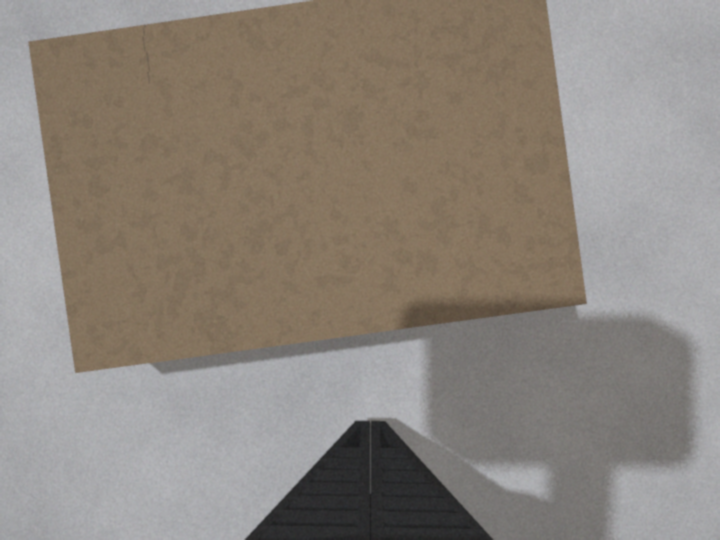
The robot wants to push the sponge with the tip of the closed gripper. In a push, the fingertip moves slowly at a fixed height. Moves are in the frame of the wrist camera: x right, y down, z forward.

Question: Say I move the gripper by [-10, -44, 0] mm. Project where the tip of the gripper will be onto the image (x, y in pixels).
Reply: [327, 247]

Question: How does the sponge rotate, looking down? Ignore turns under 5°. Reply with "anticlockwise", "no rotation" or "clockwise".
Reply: no rotation
